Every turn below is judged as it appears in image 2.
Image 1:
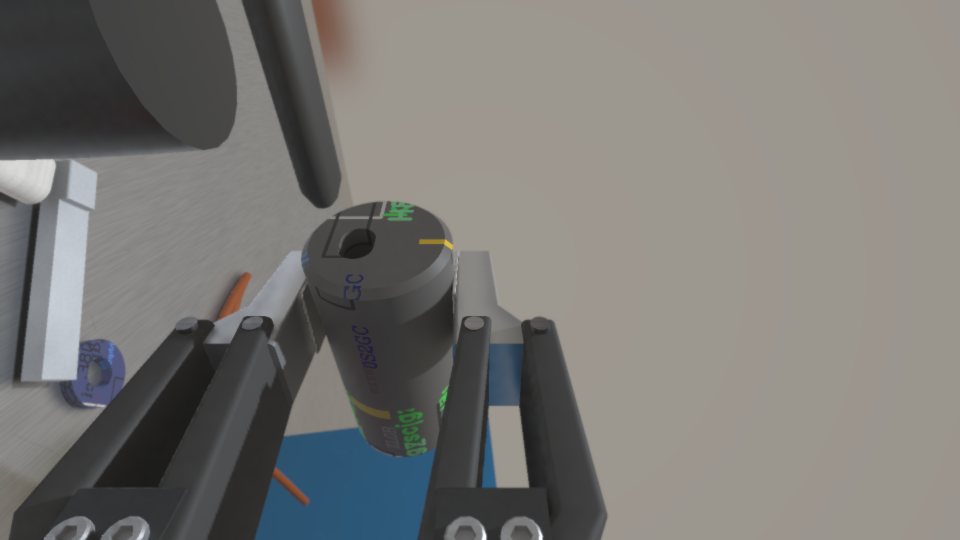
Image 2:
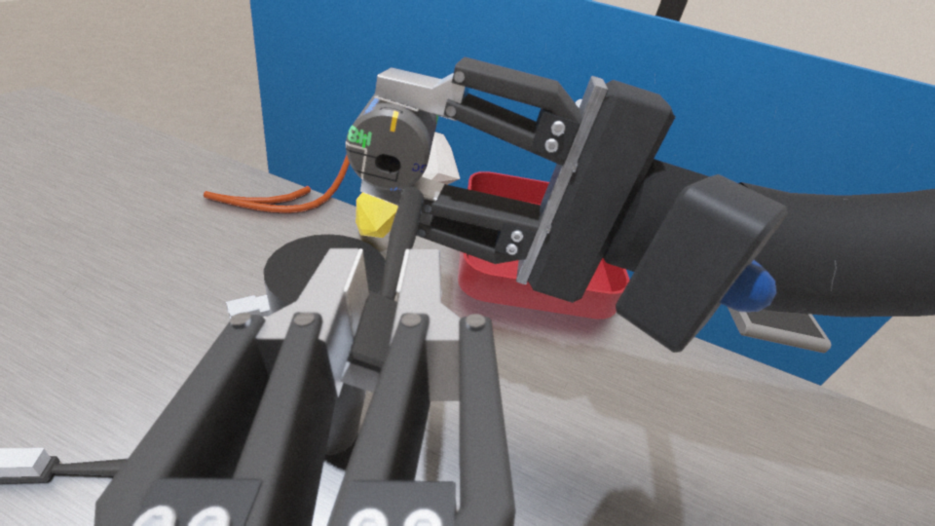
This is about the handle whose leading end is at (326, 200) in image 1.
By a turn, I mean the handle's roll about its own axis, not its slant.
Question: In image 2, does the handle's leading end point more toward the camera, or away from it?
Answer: away

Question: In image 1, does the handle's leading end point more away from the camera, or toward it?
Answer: away

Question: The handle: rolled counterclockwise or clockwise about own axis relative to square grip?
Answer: clockwise
